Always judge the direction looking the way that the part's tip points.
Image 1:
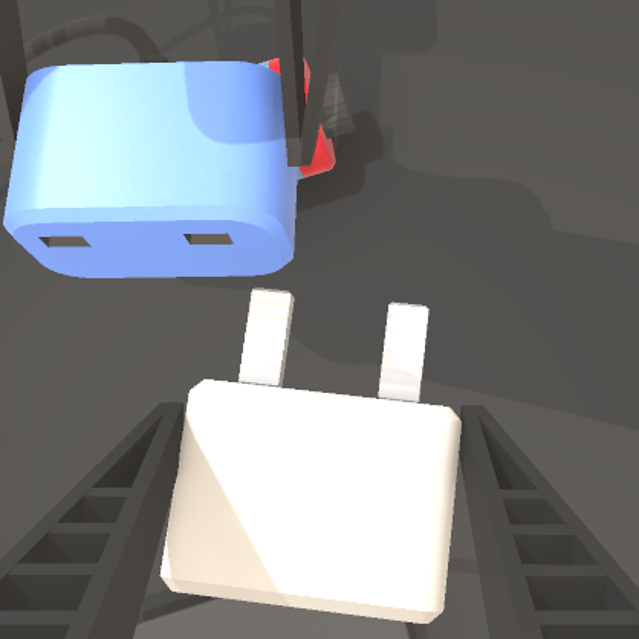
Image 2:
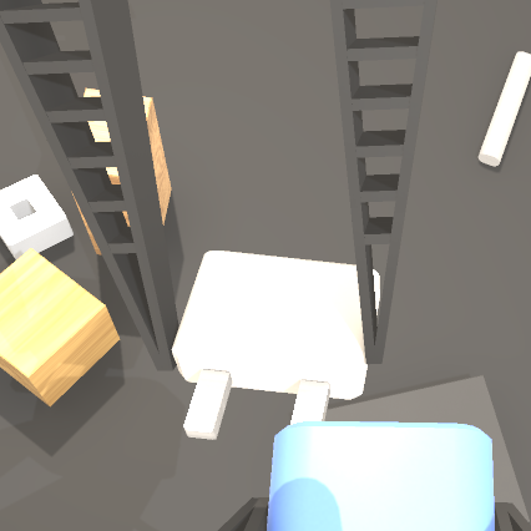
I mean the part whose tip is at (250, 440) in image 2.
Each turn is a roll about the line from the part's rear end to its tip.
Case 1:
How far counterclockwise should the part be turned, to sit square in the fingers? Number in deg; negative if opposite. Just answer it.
-5
